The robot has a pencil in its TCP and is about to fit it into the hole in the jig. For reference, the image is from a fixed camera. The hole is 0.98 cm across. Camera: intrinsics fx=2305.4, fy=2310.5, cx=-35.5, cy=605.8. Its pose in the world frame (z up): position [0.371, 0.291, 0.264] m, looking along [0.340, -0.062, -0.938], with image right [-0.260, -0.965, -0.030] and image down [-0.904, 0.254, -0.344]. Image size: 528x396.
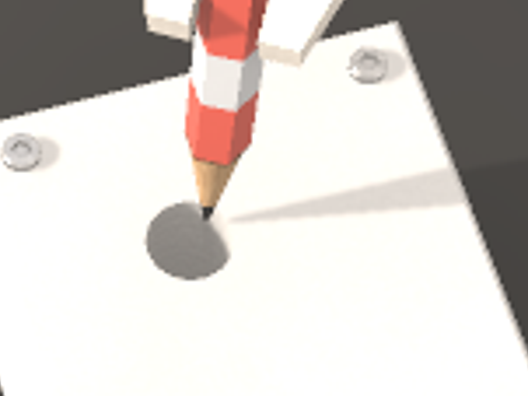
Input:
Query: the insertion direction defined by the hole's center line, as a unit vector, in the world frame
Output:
[0.00, 0.00, -1.00]

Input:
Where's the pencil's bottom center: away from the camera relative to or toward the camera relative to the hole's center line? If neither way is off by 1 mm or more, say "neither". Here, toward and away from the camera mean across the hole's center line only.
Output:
away

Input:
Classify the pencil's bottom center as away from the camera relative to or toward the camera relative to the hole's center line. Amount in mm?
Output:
away, 2.2 mm

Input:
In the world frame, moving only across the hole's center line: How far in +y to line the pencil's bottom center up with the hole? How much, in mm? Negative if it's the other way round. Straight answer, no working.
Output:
2.3

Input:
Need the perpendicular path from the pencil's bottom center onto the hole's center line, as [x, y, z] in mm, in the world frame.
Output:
[-1.4, 2.3, 0.0]

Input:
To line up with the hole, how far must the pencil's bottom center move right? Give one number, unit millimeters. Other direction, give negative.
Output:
-1.5

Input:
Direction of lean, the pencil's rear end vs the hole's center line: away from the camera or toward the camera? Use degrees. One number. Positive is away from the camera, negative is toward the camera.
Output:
0

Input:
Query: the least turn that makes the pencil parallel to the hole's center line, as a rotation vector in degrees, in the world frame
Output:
[0, 0, 0]
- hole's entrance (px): (189, 240)
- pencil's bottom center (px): (206, 217)
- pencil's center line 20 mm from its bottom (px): (220, 119)
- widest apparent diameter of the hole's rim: 88 px
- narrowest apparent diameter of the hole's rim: 78 px
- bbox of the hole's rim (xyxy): [145, 202, 233, 279]
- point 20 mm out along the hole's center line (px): (201, 144)
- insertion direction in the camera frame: [0.03, 0.34, 0.94]
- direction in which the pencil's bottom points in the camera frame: [0.03, 0.34, 0.94]
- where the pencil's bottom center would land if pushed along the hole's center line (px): (205, 224)
